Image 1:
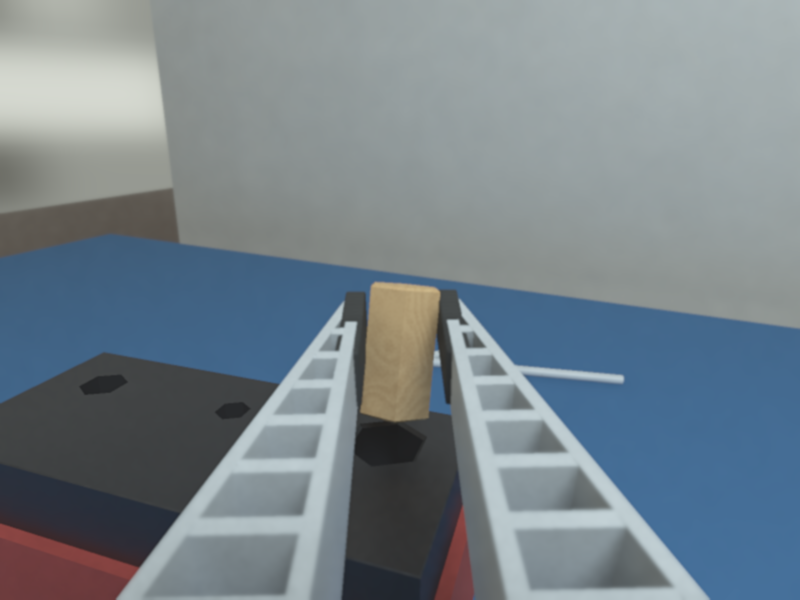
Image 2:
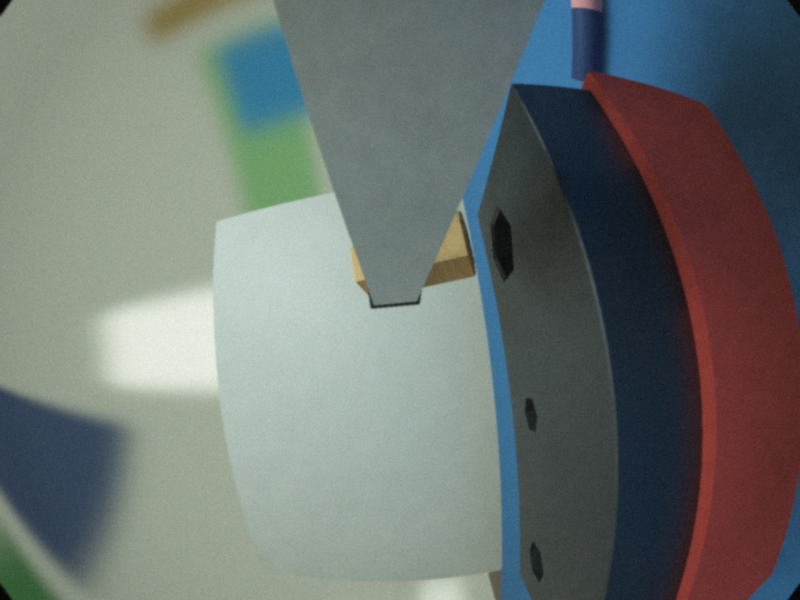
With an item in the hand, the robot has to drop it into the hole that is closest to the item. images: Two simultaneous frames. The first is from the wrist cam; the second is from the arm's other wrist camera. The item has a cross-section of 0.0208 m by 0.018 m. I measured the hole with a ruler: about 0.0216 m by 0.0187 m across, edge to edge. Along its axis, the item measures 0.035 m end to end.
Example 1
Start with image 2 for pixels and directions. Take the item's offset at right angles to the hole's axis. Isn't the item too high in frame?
Yes
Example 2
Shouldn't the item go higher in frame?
No
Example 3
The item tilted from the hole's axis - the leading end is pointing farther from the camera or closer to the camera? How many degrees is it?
closer, 14°
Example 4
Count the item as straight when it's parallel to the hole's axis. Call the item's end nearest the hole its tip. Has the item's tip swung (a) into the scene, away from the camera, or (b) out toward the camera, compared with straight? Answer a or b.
b
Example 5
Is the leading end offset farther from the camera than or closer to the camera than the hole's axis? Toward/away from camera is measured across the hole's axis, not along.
farther
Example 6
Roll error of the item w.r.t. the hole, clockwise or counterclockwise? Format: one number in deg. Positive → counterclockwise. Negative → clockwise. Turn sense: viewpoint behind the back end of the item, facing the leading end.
+18
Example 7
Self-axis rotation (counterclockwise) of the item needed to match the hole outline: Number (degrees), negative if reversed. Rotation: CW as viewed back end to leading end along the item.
-18
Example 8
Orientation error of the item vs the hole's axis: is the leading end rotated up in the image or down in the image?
up
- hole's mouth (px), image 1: (386, 441)
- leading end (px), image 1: (394, 412)
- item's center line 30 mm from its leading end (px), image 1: (403, 303)
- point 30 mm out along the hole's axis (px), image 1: (387, 343)
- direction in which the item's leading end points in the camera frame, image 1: [-0.09, 0.99, 0.08]
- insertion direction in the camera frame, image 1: [-0.02, 0.94, 0.33]
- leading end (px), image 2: (469, 242)
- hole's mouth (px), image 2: (501, 244)
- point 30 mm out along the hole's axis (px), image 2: (401, 256)
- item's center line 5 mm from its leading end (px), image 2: (453, 245)
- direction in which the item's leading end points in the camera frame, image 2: [0.93, -0.20, -0.31]
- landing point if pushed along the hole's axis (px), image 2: (499, 239)
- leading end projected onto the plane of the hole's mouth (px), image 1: (393, 441)
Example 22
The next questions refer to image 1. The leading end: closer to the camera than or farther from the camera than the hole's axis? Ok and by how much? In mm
closer, 0.1 mm
